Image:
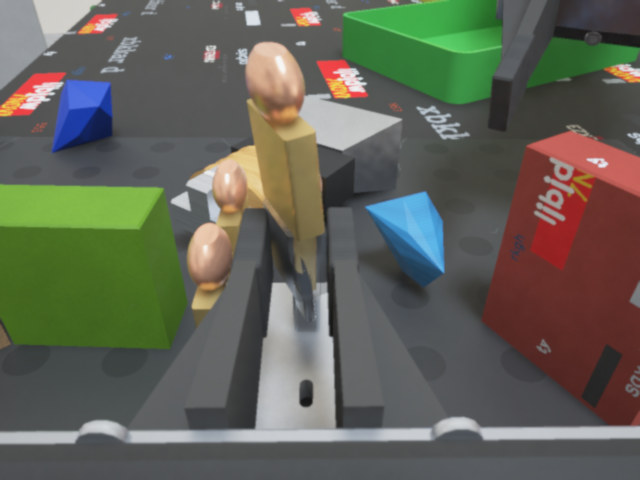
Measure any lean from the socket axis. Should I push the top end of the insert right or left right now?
Right
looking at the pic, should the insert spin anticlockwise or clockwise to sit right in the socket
clockwise
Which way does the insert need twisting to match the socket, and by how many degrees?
Clockwise, 25.2°
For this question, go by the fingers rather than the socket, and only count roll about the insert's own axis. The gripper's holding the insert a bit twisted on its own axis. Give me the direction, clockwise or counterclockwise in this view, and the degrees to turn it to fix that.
Clockwise, 25.3°
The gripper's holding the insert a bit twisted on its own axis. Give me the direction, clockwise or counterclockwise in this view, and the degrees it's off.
Counterclockwise, 25.3°
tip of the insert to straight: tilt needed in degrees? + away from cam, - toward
-3.7°
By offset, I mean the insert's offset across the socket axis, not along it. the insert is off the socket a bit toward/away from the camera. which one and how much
away, 4.9 mm
